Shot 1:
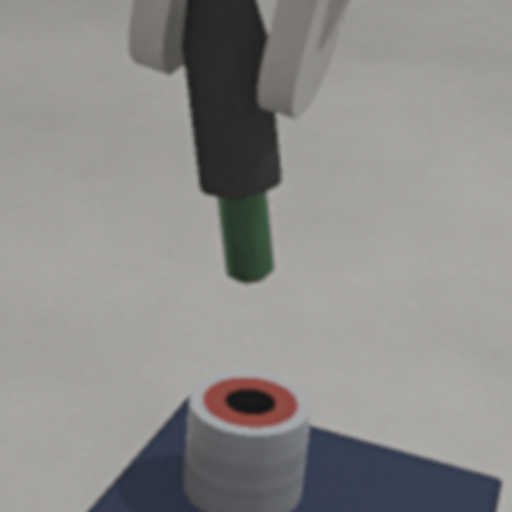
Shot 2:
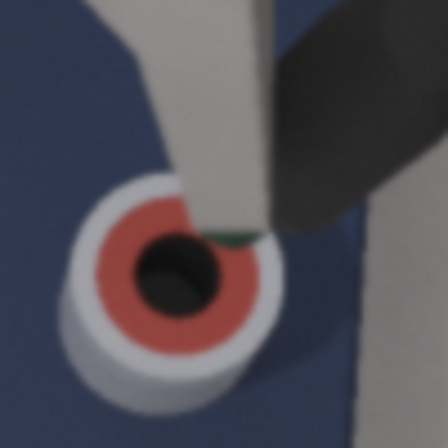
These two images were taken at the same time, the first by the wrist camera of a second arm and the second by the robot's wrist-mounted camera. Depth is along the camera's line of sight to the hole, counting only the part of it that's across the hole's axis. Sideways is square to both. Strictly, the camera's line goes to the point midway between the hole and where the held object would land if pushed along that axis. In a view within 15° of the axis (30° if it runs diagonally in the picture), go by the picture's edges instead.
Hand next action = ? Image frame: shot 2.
Tilt the gripped part's top 10° left and 4° to the near side, pivoting on its leading end. Move the gripped part 1.1 mm left and 0.6 mm to the near side. Then guide it straight in.
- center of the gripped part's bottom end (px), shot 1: (250, 276)
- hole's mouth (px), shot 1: (250, 401)
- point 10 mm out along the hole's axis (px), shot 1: (257, 326)
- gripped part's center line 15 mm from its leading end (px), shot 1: (236, 147)
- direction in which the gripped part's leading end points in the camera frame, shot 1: [0.12, 0.88, 0.46]
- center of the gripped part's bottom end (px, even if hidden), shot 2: (226, 209)
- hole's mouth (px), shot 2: (177, 275)
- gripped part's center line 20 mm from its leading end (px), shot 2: (341, 112)
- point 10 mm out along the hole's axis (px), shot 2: (195, 236)
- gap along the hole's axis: 16.0 mm
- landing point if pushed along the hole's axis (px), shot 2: (196, 274)
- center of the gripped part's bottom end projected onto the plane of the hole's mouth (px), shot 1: (240, 400)
